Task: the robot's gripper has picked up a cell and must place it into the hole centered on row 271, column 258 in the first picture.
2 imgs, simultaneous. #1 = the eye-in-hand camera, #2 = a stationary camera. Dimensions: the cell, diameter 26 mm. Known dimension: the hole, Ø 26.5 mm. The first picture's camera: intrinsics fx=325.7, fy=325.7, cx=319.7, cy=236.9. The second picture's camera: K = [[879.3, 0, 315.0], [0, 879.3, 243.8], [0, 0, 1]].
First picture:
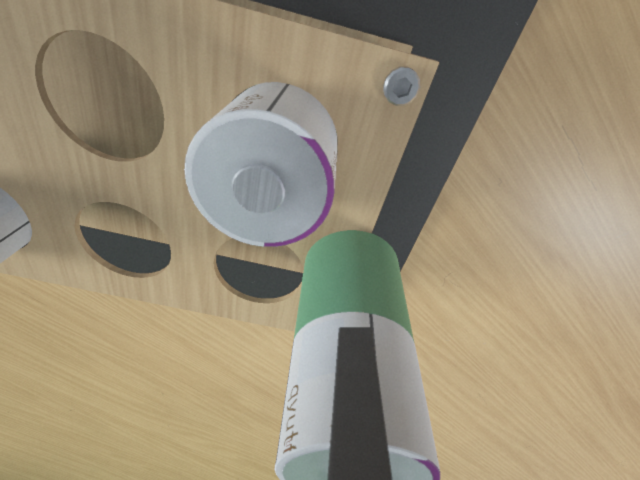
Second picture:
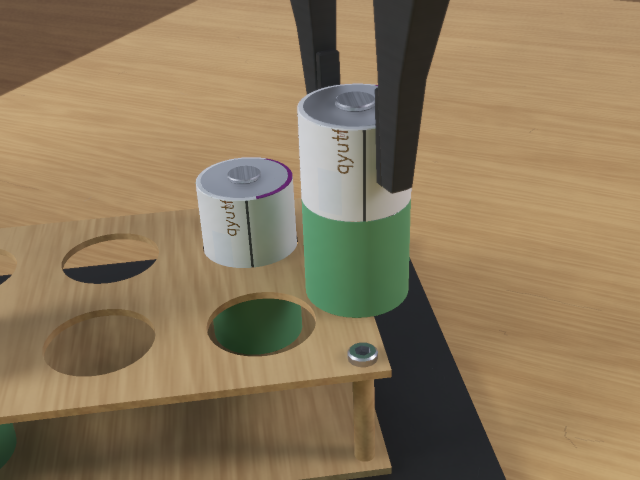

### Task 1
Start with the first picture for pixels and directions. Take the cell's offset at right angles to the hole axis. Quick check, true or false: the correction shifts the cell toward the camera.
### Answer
False

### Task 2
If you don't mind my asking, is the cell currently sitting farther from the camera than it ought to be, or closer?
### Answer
closer

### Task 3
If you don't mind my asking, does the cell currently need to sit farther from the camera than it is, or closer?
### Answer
farther

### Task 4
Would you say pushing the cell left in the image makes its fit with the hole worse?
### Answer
No

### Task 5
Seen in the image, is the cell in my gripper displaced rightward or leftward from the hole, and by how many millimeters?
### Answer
Rightward, 25.8 mm

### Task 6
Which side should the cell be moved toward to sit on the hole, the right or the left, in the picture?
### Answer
left
